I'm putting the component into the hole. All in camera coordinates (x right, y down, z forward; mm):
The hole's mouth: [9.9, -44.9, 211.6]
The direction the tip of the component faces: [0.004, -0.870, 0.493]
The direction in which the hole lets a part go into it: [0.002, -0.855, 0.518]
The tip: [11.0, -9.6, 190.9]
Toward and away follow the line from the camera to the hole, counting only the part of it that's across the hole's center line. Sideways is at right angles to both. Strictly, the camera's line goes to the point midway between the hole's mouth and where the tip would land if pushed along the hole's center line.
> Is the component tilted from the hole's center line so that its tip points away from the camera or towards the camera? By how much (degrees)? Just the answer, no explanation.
2° towards
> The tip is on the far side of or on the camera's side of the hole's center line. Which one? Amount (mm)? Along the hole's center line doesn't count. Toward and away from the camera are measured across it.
1 mm to the far side
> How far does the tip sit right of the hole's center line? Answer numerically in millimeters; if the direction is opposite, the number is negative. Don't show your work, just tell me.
1
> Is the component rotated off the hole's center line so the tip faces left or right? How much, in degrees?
0°
